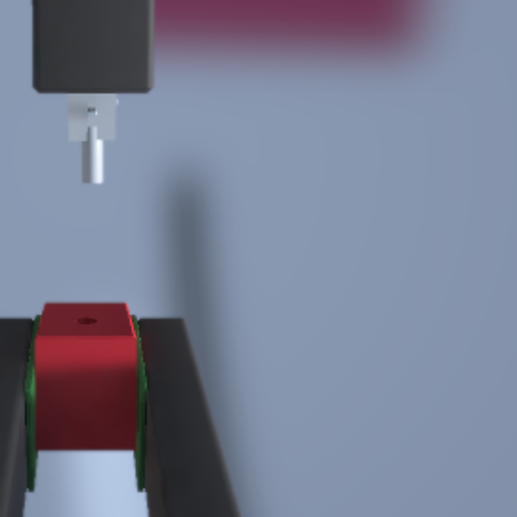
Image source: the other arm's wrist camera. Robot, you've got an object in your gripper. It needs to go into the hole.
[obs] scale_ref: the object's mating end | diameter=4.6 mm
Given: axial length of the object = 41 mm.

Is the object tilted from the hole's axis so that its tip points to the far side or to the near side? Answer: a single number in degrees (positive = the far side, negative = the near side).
4.9

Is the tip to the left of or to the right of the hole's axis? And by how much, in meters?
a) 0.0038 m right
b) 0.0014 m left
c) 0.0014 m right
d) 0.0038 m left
c

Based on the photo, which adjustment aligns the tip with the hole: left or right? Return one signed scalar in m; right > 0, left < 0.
-0.0014

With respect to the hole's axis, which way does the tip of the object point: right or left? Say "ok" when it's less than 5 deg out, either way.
ok

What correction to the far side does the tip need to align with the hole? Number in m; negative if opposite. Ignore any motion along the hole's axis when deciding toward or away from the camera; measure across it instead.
-0.0033

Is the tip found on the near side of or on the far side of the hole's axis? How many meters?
0.0033 m to the far side

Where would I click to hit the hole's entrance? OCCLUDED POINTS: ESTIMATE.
[85, 321]

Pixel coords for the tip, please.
[91, 182]

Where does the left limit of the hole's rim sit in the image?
[74, 321]

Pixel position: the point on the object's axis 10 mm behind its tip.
[91, 137]

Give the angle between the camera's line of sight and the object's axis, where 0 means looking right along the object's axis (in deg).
81.7

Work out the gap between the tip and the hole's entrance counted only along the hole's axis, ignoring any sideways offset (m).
0.0301

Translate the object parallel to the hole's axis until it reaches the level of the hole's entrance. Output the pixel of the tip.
[91, 316]

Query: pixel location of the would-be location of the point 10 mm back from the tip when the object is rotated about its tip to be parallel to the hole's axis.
[91, 137]
